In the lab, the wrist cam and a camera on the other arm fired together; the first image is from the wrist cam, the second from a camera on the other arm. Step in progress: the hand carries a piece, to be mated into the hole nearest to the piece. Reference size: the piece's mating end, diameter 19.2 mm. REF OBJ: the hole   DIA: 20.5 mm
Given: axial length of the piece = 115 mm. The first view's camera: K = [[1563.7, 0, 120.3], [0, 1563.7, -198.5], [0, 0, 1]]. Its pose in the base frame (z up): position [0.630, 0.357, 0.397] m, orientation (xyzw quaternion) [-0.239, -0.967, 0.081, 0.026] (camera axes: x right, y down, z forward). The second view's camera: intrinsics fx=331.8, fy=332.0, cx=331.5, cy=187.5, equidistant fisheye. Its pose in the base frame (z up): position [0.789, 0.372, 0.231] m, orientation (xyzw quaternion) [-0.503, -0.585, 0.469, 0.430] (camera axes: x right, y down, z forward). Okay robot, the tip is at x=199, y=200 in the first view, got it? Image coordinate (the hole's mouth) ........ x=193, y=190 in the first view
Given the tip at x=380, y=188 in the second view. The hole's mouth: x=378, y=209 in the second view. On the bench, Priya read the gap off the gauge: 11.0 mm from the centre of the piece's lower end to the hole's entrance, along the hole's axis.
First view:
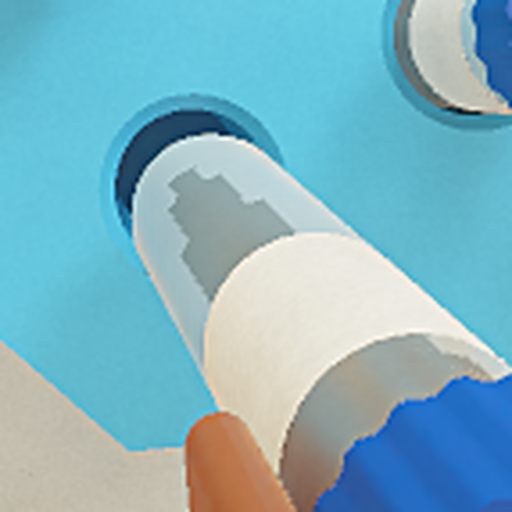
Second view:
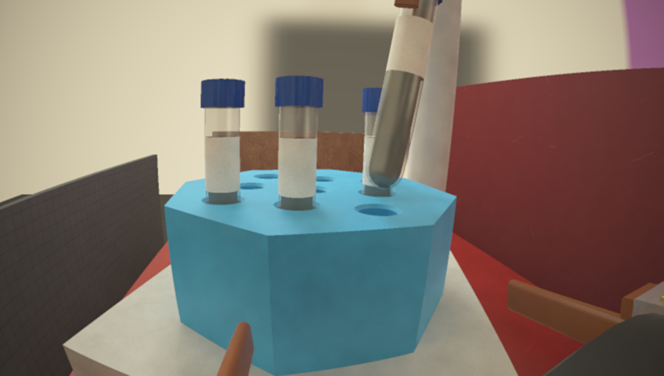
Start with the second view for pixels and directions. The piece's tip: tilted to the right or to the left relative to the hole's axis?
Left
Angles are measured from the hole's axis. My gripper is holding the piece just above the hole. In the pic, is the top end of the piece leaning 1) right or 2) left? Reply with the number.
1
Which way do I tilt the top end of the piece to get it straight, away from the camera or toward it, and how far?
Toward the camera, 2 degrees
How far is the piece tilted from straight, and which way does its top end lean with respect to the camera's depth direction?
2 degrees, top end away from the camera
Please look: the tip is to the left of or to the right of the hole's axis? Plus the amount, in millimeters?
0 mm
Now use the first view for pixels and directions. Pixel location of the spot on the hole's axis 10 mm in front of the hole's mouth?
x=198, y=196
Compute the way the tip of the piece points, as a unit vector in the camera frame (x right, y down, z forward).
[-0.12, 0.04, 0.99]
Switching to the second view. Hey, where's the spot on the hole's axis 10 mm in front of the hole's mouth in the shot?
x=379, y=190
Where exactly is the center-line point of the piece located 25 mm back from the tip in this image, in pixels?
x=391, y=138
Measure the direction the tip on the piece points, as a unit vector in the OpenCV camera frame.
[-0.20, 0.96, 0.17]
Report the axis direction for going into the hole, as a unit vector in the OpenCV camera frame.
[-0.03, 0.98, 0.19]
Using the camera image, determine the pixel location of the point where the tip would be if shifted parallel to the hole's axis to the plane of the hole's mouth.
x=379, y=209
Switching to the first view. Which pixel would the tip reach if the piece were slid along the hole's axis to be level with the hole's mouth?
x=194, y=193
